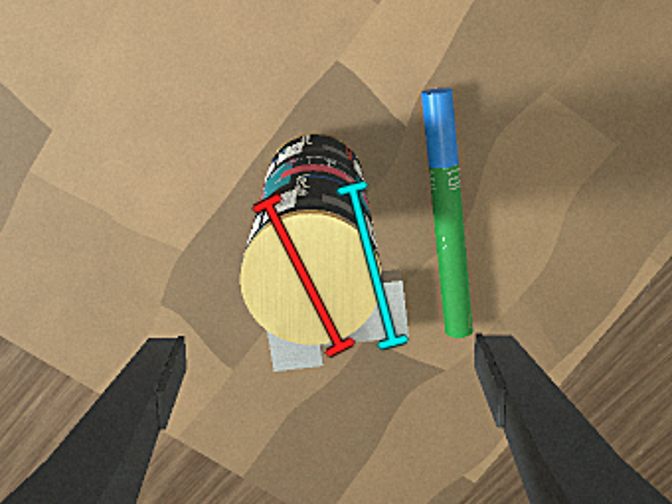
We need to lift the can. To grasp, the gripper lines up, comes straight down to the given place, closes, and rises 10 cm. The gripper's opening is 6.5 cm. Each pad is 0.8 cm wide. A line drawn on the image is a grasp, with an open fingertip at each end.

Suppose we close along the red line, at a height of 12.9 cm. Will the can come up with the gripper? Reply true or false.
true
